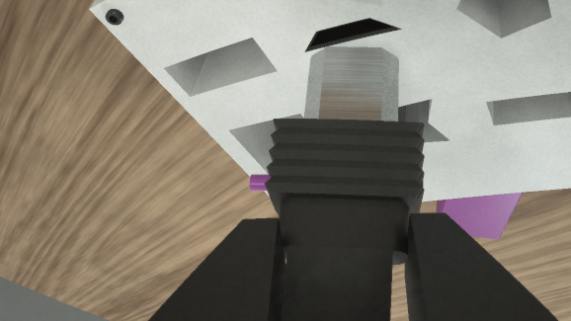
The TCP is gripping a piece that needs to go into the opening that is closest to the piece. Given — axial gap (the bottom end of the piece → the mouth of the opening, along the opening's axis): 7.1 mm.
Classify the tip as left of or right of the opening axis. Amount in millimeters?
right, 2.6 mm
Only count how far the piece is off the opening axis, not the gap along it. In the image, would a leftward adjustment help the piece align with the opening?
Yes
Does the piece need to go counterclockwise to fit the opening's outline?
Yes
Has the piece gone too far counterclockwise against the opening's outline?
No
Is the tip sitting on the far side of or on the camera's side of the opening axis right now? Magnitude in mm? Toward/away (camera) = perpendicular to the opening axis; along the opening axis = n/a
camera's side, 1.0 mm
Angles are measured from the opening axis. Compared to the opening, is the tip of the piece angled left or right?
Left.
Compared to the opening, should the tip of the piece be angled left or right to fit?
Right.
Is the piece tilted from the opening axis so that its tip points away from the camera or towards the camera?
towards
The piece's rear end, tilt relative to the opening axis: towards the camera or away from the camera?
away
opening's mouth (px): (347, 32)
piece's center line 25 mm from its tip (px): (348, 142)
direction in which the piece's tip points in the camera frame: [0.06, -0.96, 0.26]
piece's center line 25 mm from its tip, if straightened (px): (339, 131)
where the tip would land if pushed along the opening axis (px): (358, 31)
